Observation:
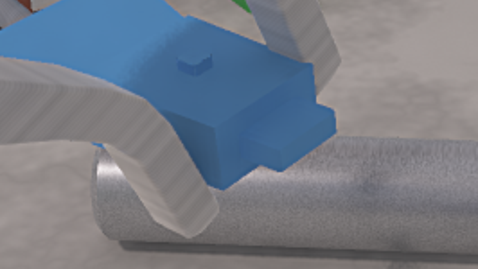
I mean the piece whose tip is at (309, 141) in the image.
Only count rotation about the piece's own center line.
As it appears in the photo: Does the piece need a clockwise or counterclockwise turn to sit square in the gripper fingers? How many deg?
counterclockwise, 22°
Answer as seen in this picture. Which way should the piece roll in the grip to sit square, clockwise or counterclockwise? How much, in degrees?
counterclockwise, 22°
